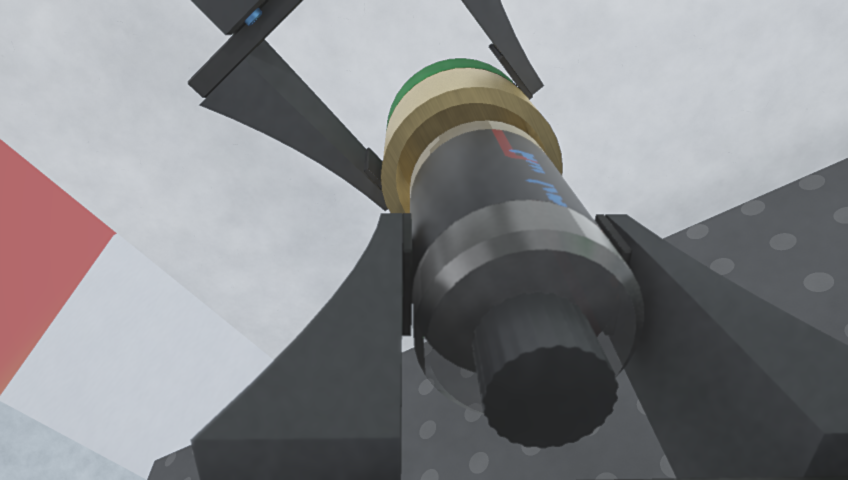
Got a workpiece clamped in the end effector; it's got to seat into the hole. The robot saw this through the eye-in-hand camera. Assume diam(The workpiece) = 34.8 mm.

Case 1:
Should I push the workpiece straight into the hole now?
Yes. It's lined up and straight, so push it straight in.
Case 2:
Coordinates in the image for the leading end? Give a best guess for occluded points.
(480, 188)
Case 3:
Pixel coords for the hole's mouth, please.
(472, 179)
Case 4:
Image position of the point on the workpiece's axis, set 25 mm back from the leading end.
(495, 232)
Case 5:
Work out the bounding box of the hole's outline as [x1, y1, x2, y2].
[396, 103, 548, 246]
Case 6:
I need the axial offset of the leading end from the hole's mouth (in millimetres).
9.4
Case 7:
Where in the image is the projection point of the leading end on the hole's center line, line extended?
(476, 193)
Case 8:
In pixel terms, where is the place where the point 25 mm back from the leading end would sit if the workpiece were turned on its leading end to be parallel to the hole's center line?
(495, 233)
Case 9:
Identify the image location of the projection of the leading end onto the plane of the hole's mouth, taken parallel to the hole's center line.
(475, 174)
